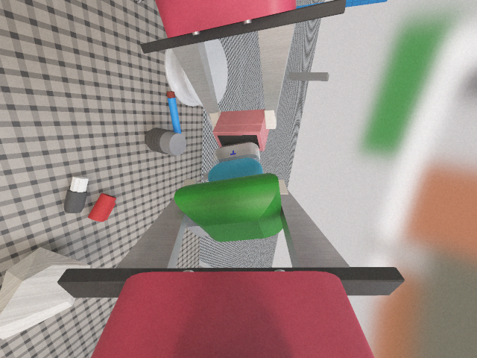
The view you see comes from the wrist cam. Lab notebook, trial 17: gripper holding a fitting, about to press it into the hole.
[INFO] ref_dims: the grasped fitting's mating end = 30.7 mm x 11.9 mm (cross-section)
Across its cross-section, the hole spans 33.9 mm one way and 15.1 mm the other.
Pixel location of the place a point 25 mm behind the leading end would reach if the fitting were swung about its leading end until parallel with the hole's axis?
(228, 172)
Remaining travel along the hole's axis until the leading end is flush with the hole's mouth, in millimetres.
4.8 mm
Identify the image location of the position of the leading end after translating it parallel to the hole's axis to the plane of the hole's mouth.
(237, 143)
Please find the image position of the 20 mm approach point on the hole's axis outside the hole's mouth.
(232, 160)
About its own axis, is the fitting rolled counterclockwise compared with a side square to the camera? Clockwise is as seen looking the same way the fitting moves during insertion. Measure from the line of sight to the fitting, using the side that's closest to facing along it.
Yes
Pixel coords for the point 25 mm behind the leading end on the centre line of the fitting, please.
(236, 171)
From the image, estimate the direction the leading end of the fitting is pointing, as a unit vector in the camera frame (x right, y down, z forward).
[-0.01, -0.81, 0.59]
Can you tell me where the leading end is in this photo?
(236, 147)
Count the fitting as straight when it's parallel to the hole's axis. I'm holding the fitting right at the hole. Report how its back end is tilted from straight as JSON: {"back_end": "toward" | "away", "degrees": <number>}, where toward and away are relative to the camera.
{"back_end": "toward", "degrees": 8}
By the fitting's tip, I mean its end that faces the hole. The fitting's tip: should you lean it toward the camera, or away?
toward
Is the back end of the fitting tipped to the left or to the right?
right
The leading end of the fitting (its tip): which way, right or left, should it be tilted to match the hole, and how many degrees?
Right, 13°
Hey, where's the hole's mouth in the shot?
(238, 141)
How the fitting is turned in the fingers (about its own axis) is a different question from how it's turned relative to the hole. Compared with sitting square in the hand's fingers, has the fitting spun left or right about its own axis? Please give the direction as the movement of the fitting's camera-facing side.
Left
